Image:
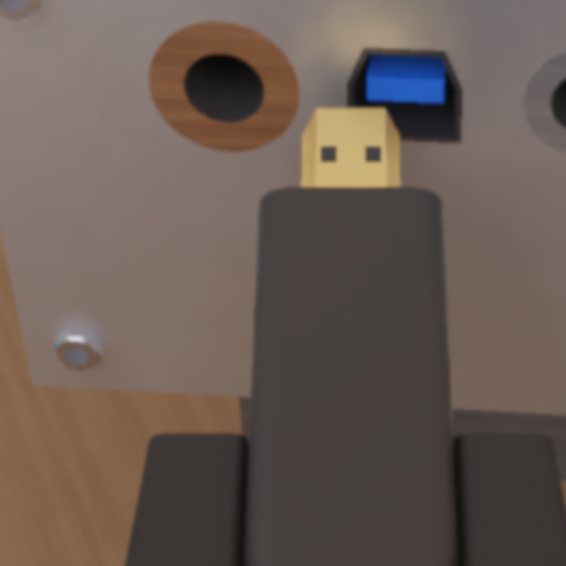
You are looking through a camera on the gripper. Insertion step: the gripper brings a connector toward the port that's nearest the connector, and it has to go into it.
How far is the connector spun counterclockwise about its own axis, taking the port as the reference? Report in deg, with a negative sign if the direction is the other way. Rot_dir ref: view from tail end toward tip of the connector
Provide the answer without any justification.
-2
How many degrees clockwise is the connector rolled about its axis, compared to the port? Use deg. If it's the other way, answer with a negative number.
2
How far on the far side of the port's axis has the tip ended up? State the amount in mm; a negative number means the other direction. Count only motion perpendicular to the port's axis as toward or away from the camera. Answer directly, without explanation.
3
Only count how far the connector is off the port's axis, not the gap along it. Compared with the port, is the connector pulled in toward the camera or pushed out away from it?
Pushed out
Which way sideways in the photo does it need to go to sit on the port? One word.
right
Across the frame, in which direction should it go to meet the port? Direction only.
right
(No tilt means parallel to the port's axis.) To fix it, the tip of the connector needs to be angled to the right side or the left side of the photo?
It needs to be angled to the right side.
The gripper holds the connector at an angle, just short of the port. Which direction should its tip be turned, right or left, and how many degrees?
Right, 7 degrees
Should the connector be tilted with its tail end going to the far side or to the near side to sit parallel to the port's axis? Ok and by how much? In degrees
Near side, 5°
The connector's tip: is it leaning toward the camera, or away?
toward
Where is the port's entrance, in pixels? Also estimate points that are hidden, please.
[404, 95]
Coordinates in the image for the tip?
[350, 140]
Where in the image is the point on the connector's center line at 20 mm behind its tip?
[350, 317]
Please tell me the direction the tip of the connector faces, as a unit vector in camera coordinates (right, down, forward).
[0.00, -0.82, 0.57]
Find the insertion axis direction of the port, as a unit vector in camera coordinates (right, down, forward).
[0.11, -0.75, 0.65]
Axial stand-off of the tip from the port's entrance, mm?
3 mm
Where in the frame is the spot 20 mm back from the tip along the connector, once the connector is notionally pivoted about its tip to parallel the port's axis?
[322, 296]
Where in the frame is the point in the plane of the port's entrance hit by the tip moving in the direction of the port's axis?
[354, 119]
